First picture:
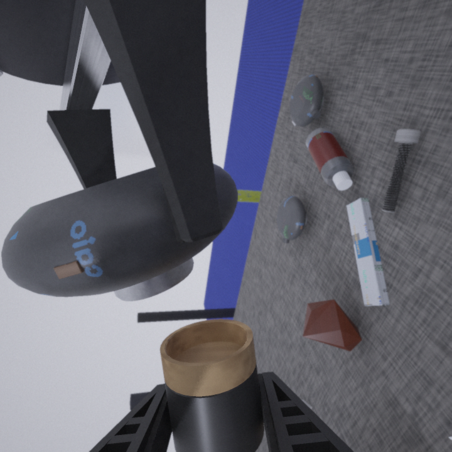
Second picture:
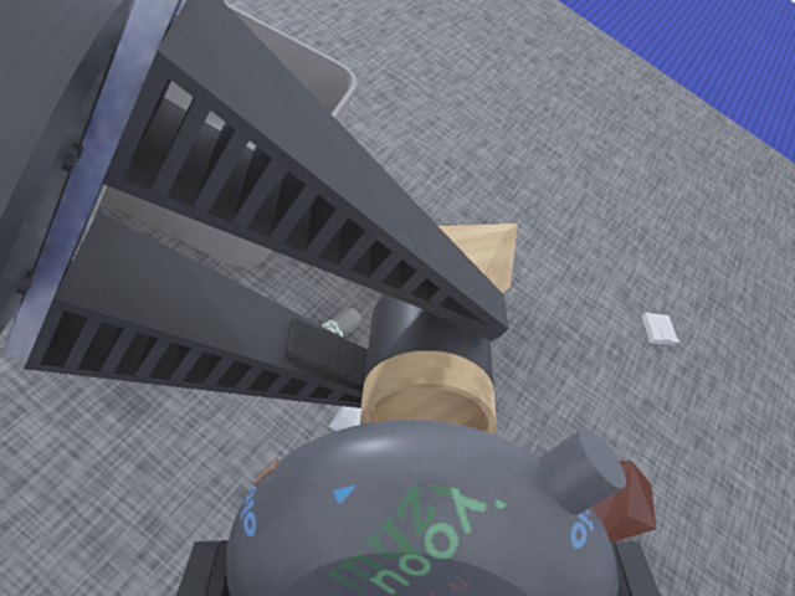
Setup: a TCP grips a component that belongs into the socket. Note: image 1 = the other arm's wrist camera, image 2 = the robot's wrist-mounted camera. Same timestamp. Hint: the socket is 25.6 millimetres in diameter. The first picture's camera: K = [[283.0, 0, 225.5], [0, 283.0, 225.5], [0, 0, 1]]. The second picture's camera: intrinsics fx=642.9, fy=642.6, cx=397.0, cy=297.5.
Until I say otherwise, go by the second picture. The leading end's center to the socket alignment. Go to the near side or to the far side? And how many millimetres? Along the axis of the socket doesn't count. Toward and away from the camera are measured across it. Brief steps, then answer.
The second picture: leading end at (424, 490), socket at (427, 426)
The first picture: leading end at (156, 279), socket at (206, 338)
Let g be the gap along the axis, d the offset away from the second picture's camera, and s the offset to the right in the second picture
s ≈ -0.3 mm
In the second picture it looks 11.1 mm out along the axis: 0.82 g + 0.57 d = 11.1
In the first picture it looks -11.6 mm across the axis (right is positive): 0.89 d - 0.46 s = -11.6
Solving: g = 22.7 mm, d = -13.2 mm
So: far side, 13.2 mm

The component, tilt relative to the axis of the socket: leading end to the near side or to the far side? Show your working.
If it were straight, the component would be seen about 60° from end-on
It's seen about 46° from end-on
Its rear end leans 60 - 46 = 14° to the near side, so its leading end points to the far side
So: far side

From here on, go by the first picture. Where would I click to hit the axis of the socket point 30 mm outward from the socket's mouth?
(193, 244)

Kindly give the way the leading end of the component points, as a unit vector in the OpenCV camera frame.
[0.30, 0.92, 0.25]

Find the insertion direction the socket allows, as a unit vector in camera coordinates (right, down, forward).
[0.13, 0.99, 0.08]

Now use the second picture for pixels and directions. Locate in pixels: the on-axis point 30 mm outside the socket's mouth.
(424, 565)

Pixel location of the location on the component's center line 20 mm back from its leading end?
(416, 593)

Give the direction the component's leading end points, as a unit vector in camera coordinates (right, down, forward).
[0.09, -0.49, 0.86]

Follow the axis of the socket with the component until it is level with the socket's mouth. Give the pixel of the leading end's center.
(427, 387)

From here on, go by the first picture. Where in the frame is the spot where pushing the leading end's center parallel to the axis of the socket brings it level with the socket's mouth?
(168, 356)
